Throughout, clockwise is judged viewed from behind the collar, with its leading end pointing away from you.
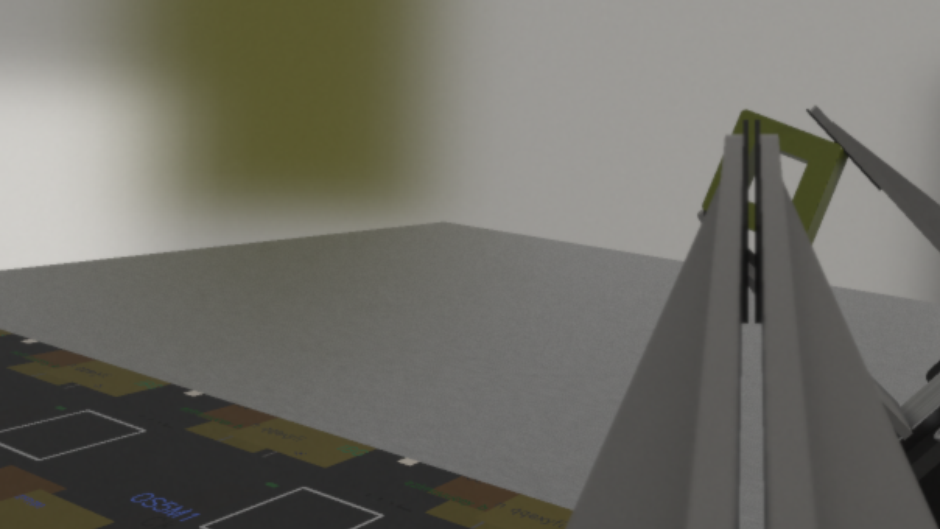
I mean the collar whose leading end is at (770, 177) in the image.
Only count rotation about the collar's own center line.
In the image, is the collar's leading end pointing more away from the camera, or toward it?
toward
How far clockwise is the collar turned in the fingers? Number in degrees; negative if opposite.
26
